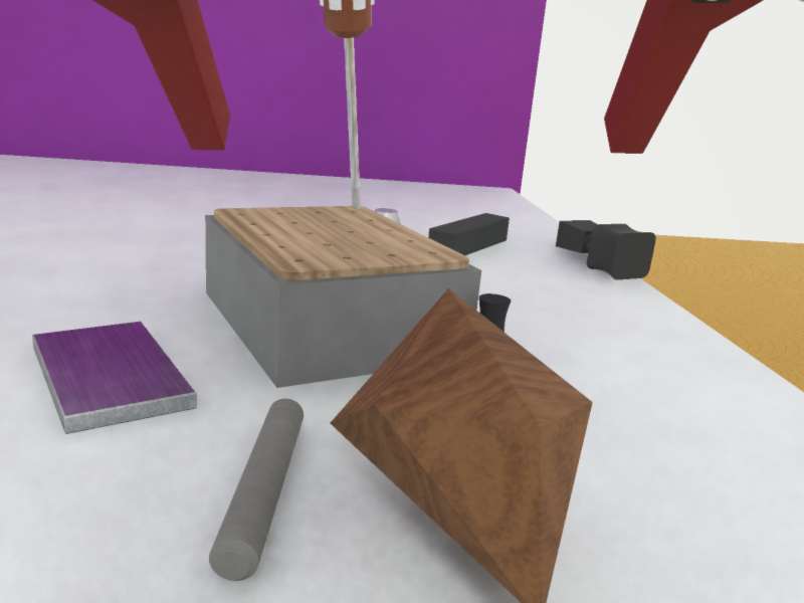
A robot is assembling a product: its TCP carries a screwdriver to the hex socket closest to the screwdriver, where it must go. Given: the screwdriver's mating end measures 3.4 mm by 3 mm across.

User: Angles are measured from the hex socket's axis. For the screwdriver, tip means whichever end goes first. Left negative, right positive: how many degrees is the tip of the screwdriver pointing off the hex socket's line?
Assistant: 5°
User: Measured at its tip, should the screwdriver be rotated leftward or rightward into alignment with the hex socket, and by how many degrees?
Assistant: Leftward, 5°
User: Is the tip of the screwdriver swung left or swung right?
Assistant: It's swung right.
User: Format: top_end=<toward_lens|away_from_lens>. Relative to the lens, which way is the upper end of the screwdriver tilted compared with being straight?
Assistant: top_end=toward_lens
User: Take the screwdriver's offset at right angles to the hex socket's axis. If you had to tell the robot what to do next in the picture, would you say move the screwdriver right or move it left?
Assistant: I'd say move it left.
